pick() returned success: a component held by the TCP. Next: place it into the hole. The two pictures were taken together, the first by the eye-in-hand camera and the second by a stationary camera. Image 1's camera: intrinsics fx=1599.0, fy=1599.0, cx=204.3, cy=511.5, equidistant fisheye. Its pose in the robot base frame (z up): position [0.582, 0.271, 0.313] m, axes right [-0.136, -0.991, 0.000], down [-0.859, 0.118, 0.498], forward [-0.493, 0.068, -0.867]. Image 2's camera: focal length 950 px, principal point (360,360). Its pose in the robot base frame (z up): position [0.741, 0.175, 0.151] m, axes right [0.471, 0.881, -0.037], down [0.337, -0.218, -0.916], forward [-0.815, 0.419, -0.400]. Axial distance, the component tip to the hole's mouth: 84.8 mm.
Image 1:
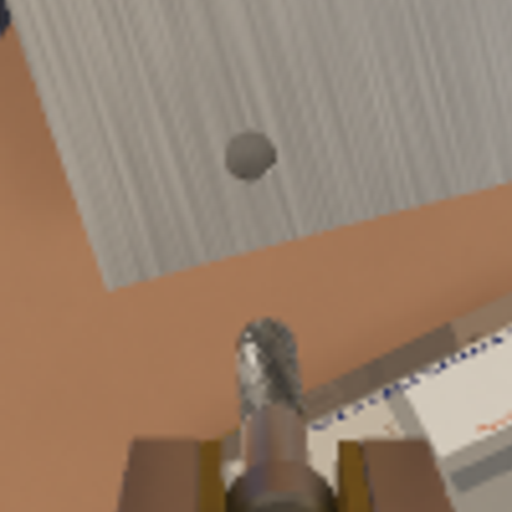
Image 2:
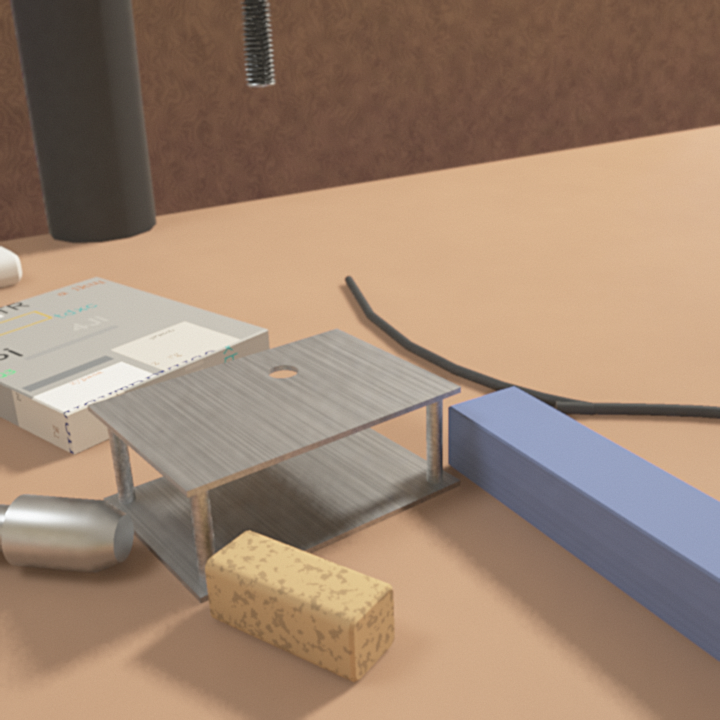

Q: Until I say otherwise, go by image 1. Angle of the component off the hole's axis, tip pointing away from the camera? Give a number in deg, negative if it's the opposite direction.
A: 0

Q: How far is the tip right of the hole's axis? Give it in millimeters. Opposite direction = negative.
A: 0.0
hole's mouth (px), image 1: (250,156)
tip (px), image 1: (266,344)
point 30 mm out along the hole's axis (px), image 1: (254,209)
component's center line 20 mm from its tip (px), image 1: (271,410)
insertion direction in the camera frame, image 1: [0.00, -0.50, 0.87]
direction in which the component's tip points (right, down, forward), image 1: [0.00, -0.50, 0.87]
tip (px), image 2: (260,84)
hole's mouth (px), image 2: (282,371)
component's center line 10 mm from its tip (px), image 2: (258,45)
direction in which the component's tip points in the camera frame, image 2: [0.03, 0.92, 0.40]
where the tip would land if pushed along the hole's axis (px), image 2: (282,371)
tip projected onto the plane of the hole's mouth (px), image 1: (250,157)
